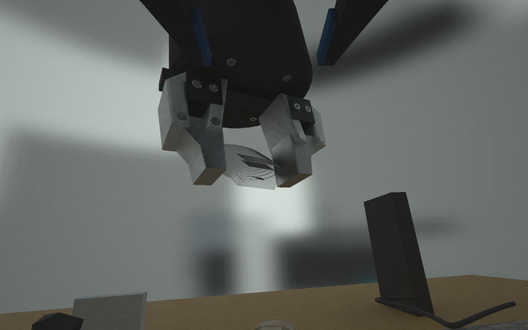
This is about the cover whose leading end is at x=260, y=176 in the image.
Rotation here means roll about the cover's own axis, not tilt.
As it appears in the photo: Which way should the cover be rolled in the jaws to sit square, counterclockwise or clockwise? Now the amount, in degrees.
counterclockwise, 5°

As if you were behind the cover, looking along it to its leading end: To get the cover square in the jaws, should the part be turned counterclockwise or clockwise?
clockwise

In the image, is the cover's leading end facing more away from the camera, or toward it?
toward

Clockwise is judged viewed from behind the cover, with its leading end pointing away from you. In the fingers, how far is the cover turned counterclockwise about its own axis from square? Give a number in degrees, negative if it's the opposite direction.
5
